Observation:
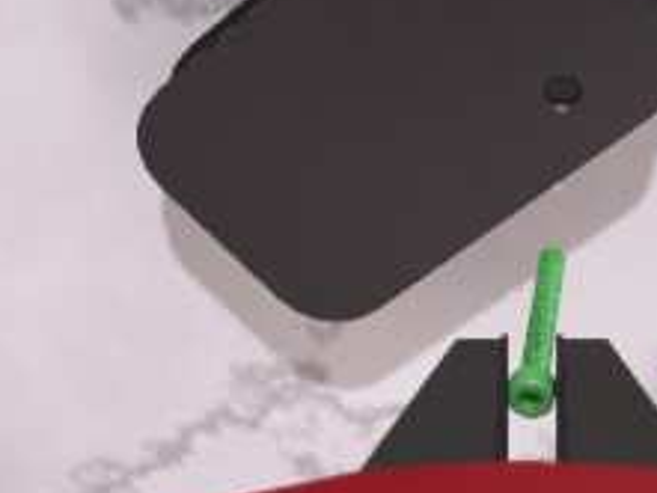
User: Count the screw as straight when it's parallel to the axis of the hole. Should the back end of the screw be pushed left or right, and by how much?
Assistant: Right, 3°

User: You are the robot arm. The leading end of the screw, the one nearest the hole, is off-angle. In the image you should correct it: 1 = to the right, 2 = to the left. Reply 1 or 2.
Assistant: 2
